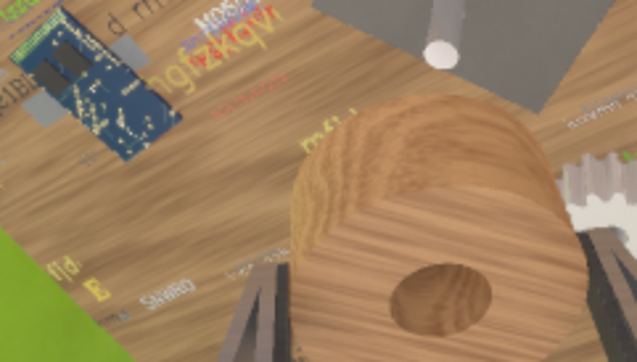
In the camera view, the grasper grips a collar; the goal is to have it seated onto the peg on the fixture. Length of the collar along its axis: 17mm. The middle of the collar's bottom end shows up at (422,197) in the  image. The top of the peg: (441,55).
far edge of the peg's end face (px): (439,68)
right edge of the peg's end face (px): (458,58)
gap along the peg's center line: 30.6 mm
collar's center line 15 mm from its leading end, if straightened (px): (409,284)
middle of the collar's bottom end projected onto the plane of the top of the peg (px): (441,71)
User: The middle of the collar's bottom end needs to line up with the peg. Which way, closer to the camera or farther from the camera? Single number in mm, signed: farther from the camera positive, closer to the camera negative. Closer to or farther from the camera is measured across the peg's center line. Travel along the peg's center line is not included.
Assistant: -3.8
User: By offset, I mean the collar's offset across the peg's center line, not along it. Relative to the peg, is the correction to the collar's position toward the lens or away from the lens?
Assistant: Toward the lens
